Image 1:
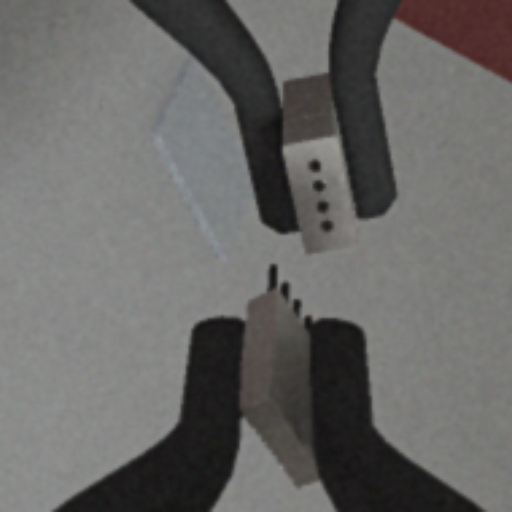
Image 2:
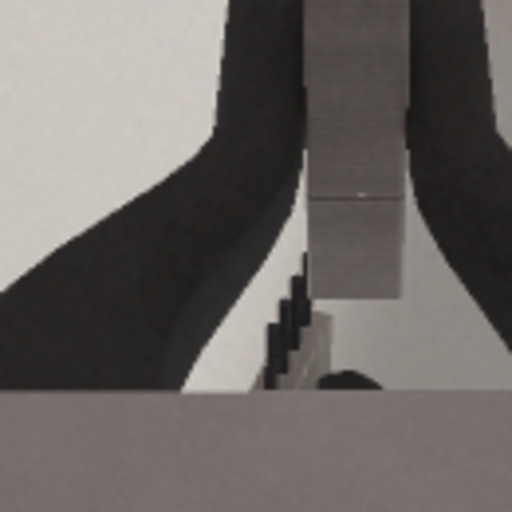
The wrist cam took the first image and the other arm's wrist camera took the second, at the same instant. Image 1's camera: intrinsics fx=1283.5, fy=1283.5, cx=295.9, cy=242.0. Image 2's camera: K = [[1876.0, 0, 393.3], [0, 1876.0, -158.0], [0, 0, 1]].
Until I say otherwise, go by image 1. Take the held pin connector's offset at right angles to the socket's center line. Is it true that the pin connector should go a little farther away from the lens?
No
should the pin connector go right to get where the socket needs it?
yes
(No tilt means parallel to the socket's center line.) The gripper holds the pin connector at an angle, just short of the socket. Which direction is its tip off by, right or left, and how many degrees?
Right, 1.8 degrees
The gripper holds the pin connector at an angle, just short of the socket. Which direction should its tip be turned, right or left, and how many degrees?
Left, 1.8 degrees
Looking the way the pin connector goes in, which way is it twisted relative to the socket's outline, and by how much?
Counterclockwise, 18.6°
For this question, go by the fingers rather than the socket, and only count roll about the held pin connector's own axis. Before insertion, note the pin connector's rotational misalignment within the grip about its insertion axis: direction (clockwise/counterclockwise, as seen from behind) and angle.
Counterclockwise, 31.2°
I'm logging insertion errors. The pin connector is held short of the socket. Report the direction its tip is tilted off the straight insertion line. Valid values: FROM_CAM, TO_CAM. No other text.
TO_CAM
